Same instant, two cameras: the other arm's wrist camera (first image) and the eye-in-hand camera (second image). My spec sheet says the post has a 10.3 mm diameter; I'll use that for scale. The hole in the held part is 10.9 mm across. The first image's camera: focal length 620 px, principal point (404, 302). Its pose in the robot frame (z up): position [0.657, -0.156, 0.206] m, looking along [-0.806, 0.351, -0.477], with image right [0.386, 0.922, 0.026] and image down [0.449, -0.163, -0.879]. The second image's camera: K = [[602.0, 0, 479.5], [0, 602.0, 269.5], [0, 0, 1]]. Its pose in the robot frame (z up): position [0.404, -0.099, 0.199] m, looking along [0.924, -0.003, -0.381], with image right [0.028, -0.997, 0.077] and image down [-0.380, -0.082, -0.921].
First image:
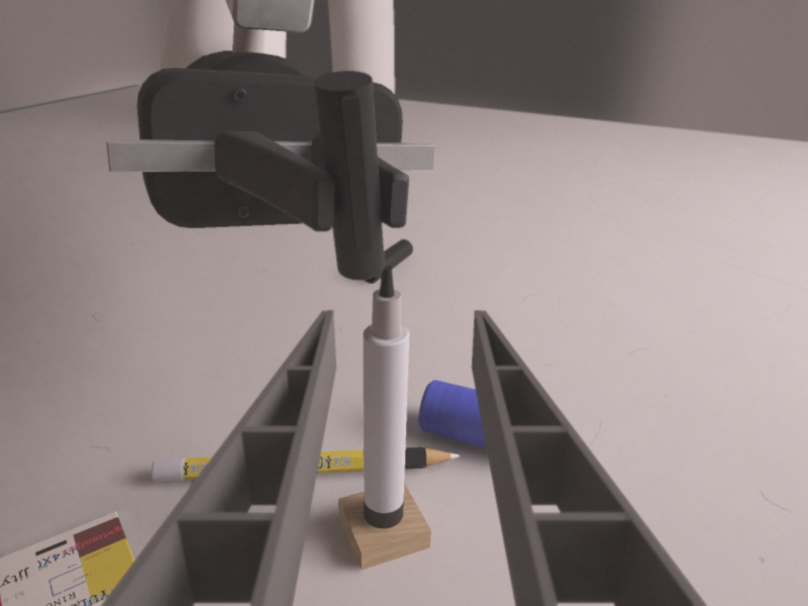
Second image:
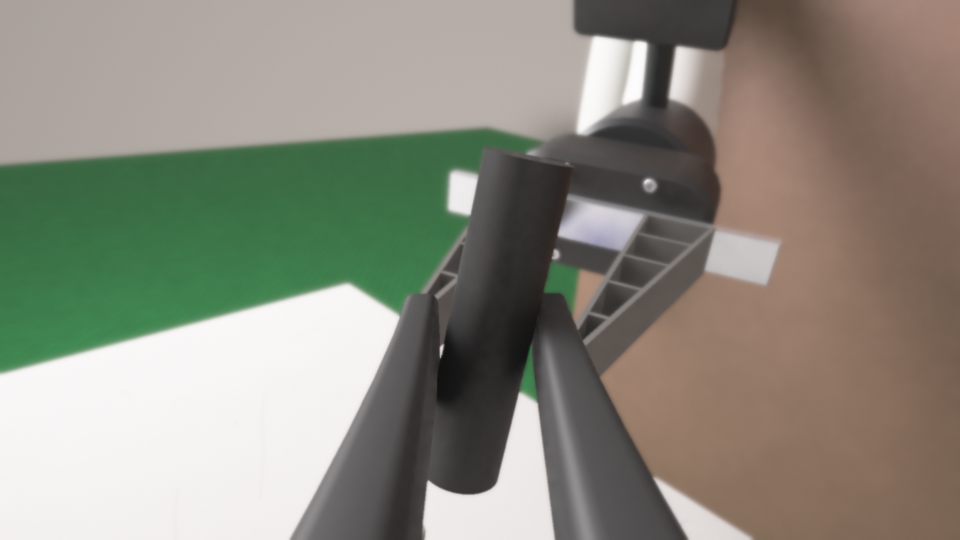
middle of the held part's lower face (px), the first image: (361, 266)
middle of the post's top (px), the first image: (387, 267)
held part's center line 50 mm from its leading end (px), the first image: (346, 109)
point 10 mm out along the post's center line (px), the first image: (387, 239)
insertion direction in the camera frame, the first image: [-0.03, 0.88, 0.48]
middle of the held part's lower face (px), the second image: (458, 470)
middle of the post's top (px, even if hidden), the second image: (402, 491)
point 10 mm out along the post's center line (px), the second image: (403, 446)
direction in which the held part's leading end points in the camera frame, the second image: [-0.20, 0.95, 0.25]
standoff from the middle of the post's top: 3.2 mm
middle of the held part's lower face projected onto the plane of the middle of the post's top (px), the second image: (457, 484)
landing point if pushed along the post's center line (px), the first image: (361, 276)

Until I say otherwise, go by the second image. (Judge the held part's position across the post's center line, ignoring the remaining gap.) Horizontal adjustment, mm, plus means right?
-10.0 mm

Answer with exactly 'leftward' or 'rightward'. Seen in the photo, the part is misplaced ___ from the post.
rightward

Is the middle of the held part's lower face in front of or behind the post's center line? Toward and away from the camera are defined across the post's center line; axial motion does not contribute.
behind

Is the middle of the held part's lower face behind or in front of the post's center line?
behind

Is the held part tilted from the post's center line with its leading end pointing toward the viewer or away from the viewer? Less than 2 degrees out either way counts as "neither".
toward

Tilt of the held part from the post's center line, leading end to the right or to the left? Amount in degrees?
left, 8 degrees

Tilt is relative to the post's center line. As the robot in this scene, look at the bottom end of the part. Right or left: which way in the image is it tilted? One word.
left

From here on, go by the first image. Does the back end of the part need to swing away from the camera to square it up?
Yes

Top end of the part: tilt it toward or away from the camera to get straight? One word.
away

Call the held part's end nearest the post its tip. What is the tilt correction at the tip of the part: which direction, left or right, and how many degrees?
Left, 4°

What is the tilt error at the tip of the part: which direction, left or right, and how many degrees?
Right, 4°
